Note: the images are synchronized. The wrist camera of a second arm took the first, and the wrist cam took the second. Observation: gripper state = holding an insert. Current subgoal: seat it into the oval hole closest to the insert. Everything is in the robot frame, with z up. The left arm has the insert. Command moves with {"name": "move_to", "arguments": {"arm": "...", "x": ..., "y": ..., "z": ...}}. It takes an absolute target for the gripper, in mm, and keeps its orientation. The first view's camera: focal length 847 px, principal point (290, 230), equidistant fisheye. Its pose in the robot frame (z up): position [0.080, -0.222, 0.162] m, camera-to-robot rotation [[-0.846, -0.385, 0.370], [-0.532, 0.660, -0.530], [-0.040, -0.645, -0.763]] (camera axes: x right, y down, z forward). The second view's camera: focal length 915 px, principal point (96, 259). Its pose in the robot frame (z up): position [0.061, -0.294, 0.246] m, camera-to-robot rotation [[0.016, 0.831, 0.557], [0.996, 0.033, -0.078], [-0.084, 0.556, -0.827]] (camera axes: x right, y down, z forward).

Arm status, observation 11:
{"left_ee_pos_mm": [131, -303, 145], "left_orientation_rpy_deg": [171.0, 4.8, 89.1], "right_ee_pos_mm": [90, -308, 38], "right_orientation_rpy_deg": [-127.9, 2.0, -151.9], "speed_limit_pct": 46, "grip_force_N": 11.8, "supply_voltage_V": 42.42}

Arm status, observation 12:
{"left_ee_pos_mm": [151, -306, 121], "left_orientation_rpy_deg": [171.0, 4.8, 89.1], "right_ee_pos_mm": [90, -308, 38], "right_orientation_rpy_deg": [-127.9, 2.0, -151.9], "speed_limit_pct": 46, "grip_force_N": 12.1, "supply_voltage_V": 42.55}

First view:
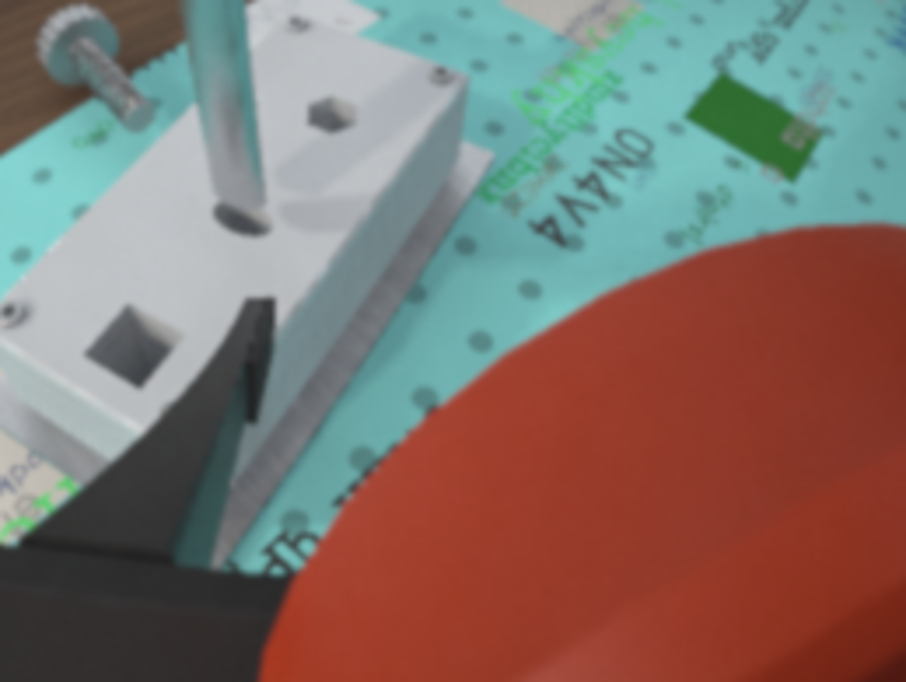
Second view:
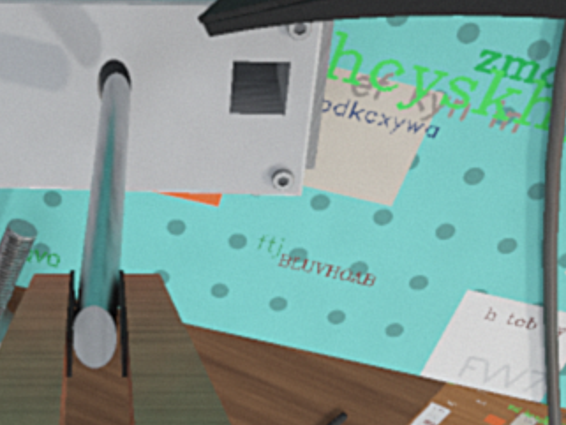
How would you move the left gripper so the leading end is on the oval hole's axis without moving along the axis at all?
{"name": "move_to", "arguments": {"arm": "left", "x": 152, "y": -307, "z": 121}}
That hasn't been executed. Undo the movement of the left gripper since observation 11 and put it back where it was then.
{"name": "move_to", "arguments": {"arm": "left", "x": 131, "y": -303, "z": 145}}
